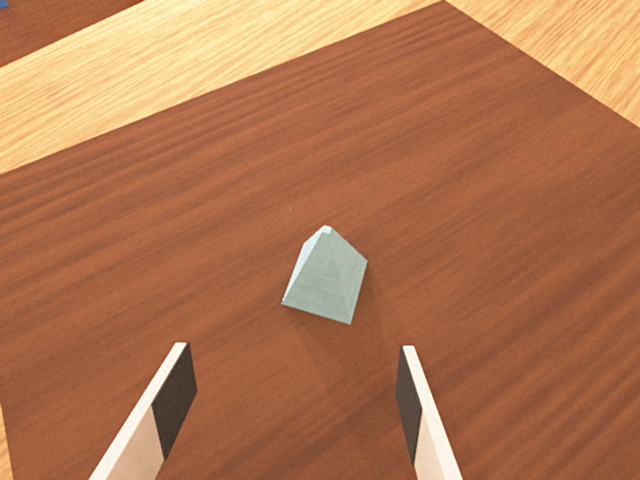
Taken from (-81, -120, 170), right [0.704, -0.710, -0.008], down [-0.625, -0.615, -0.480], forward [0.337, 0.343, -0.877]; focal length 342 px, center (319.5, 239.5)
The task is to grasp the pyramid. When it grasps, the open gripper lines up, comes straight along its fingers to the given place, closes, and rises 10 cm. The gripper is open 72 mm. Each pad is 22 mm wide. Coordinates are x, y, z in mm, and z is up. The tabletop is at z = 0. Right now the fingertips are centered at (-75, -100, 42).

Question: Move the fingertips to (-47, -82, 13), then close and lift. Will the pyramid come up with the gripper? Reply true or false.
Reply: false

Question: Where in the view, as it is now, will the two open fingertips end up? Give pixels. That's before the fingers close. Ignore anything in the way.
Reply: (240, 304) and (392, 305)

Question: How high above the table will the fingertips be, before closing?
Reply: 13 mm

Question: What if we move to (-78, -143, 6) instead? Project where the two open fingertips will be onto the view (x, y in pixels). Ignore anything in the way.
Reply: (280, 463) and (460, 467)

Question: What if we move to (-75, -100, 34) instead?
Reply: (200, 370) and (393, 373)

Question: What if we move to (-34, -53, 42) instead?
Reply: (209, 217) and (372, 219)

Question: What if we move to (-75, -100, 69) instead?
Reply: (162, 352) and (416, 356)

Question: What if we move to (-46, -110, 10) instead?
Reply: (283, 345) and (441, 347)

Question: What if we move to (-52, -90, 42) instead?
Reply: (229, 302) and (415, 304)
